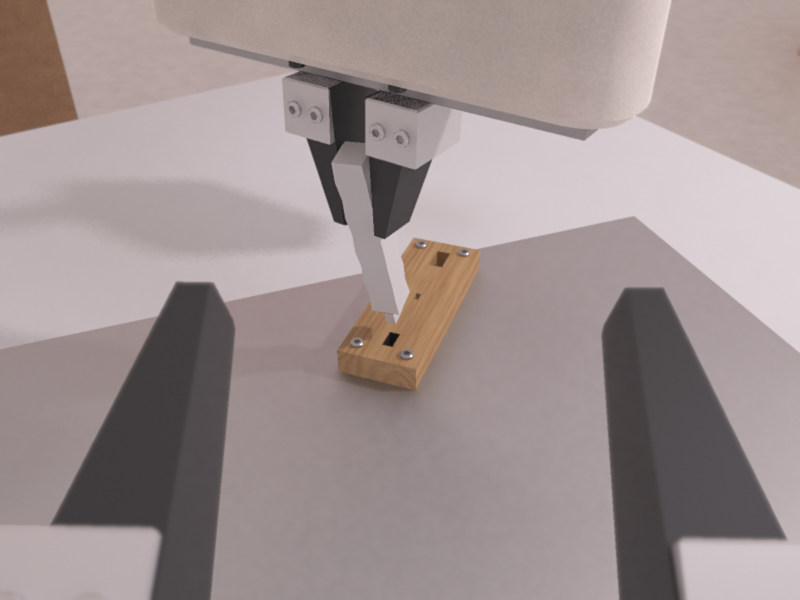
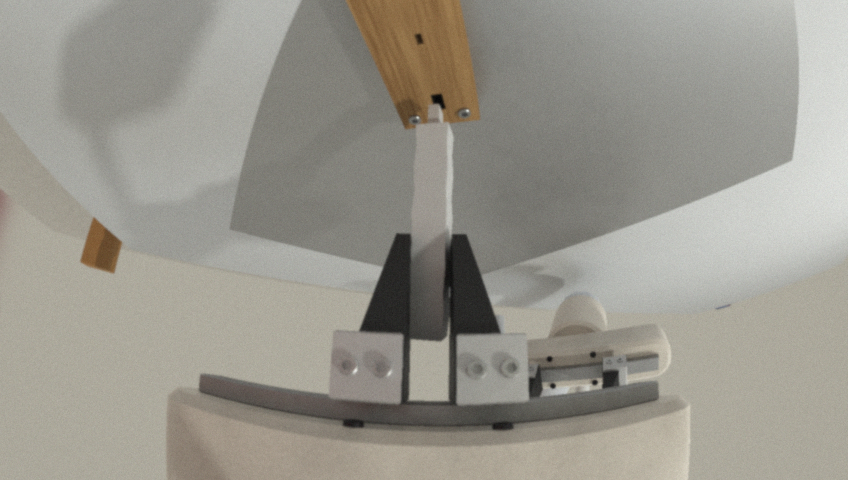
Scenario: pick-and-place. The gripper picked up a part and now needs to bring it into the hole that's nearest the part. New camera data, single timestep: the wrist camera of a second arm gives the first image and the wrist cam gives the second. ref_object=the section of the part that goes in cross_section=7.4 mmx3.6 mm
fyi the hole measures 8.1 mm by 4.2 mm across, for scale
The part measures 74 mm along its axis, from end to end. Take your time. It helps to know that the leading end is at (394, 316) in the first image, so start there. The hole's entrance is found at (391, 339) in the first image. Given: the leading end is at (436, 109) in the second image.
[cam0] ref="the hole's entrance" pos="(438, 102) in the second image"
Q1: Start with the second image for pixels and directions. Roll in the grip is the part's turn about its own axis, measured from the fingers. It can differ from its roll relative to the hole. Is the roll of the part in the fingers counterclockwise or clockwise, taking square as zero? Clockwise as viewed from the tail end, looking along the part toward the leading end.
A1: counterclockwise
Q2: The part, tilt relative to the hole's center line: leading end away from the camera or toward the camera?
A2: toward
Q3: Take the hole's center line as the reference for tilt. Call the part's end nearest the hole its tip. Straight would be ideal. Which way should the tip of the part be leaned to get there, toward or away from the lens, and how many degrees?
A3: Away from the lens, 14.6°
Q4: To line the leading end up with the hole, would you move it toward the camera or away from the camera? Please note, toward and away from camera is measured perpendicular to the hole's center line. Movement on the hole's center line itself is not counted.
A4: away
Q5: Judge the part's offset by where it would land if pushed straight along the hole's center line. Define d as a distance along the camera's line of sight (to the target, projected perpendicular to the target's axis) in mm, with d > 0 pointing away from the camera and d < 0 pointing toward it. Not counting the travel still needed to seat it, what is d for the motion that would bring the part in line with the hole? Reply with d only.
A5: 4
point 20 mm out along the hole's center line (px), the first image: (390, 295)
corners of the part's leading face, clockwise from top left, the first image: (393, 307), (402, 309), (395, 324), (386, 323)
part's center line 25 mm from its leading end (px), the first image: (382, 268)
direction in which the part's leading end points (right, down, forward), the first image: [0.16, 0.66, 0.73]
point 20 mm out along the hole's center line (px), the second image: (438, 143)
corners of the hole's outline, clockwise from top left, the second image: (430, 95), (441, 93), (446, 108), (435, 110)
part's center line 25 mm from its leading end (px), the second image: (434, 178)
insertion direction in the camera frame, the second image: [0.02, -0.93, 0.37]
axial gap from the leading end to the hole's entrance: 8 mm
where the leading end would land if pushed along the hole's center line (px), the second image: (436, 94)
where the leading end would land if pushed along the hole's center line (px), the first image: (395, 332)
